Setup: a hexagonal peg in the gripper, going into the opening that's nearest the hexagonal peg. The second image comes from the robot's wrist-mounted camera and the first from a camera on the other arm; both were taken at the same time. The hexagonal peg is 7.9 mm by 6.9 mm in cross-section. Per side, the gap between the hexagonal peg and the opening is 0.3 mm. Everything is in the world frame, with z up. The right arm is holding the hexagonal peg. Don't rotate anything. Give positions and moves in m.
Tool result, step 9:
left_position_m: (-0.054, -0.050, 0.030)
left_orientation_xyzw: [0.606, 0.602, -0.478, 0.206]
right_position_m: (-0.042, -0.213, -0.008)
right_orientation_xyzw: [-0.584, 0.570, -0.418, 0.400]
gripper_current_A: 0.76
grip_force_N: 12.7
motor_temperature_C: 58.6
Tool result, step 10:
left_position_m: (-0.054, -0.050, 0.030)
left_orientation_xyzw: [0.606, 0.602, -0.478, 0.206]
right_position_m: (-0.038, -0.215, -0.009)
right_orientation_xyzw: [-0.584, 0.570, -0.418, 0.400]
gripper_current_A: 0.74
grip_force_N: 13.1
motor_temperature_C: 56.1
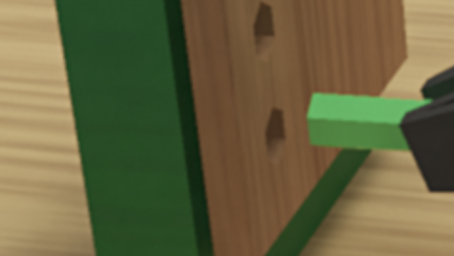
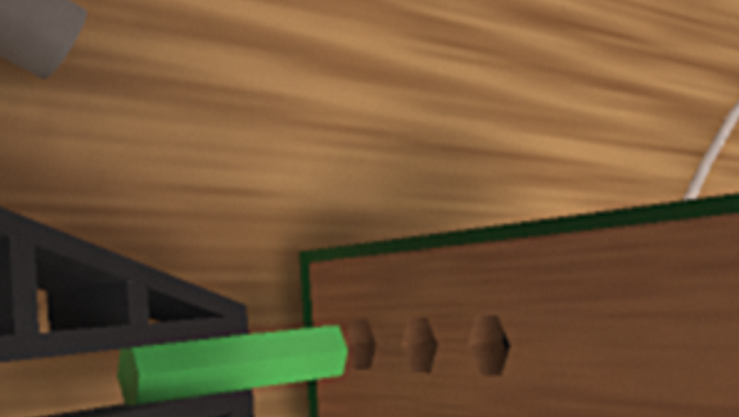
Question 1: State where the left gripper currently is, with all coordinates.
(-0.054, -0.050, 0.030)
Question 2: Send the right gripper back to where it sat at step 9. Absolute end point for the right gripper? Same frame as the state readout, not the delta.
(-0.042, -0.213, -0.008)
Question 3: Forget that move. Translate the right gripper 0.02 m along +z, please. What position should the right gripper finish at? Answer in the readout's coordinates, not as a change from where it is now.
(-0.038, -0.215, 0.011)
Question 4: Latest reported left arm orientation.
[0.606, 0.602, -0.478, 0.206]
